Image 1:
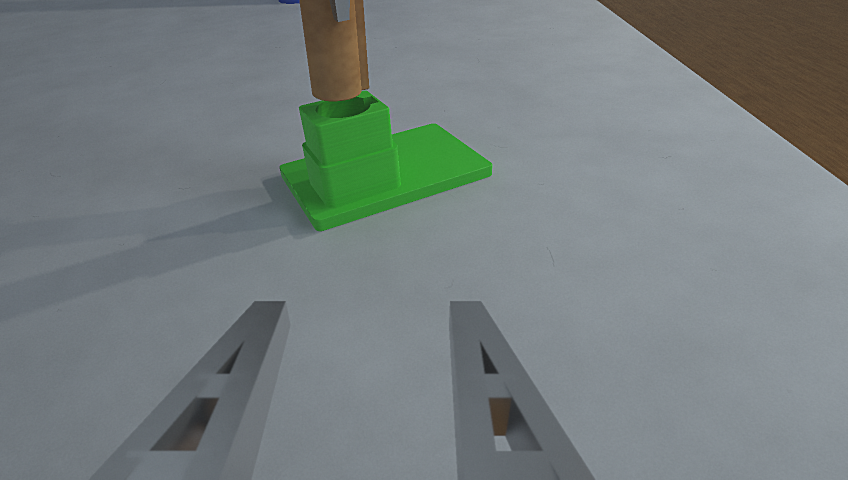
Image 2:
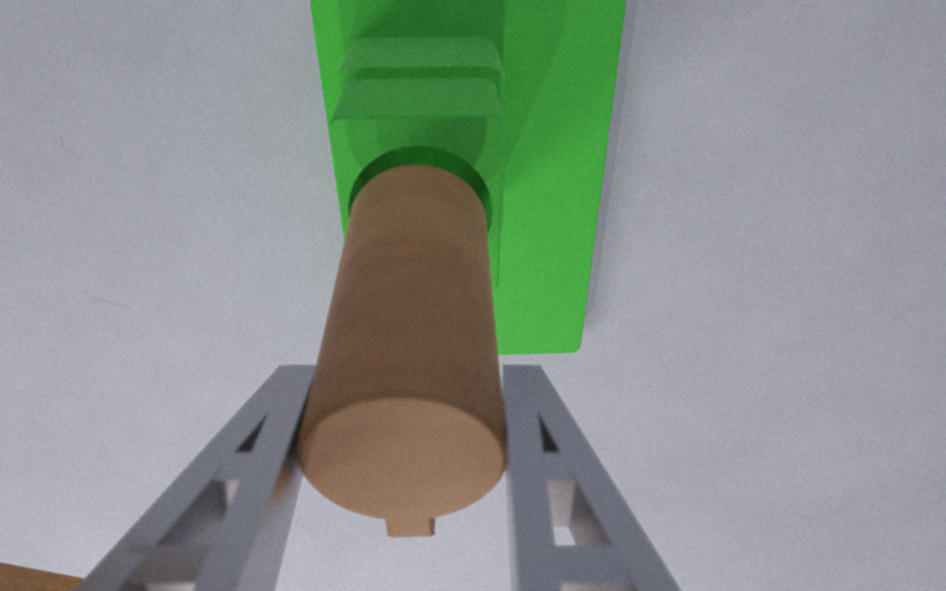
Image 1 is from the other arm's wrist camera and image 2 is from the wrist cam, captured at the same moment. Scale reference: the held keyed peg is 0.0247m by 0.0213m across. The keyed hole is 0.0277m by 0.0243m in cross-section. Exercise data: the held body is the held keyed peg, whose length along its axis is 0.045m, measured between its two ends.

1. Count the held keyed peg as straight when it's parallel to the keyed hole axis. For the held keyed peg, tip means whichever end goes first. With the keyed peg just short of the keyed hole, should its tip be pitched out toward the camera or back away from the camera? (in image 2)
Back away from the camera

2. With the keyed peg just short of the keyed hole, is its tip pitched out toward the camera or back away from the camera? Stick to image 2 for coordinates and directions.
Out toward the camera

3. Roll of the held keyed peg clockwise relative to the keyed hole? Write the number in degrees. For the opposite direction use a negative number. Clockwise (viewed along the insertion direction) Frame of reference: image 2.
0

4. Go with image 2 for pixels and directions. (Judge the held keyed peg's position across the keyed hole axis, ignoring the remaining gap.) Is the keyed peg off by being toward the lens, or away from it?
Toward the lens, 1.8 mm.

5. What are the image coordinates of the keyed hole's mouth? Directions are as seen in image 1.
[343, 106]

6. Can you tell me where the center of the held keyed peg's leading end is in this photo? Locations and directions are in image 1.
[337, 92]

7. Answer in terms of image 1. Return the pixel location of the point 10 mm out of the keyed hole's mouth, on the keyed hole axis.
[339, 84]

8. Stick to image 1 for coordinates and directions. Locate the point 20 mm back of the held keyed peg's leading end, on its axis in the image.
[331, 45]

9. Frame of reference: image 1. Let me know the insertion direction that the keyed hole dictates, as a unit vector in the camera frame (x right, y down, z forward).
[0.06, 0.80, 0.60]

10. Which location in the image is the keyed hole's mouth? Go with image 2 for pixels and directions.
[420, 214]

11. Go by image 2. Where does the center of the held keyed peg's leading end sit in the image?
[418, 224]

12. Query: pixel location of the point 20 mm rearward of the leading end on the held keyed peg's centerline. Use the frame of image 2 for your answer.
[413, 305]

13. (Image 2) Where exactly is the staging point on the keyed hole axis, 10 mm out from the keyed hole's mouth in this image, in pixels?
[419, 245]

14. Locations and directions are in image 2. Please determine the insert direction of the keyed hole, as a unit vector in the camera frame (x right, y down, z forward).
[-0.04, -0.59, 0.81]

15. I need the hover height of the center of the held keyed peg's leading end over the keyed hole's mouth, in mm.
6.7 mm

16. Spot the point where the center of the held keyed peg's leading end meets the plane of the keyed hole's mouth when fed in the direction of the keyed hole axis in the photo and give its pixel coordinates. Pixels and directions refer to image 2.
[420, 204]

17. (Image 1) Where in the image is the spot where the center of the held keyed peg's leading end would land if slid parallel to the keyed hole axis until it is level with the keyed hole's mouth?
[339, 107]
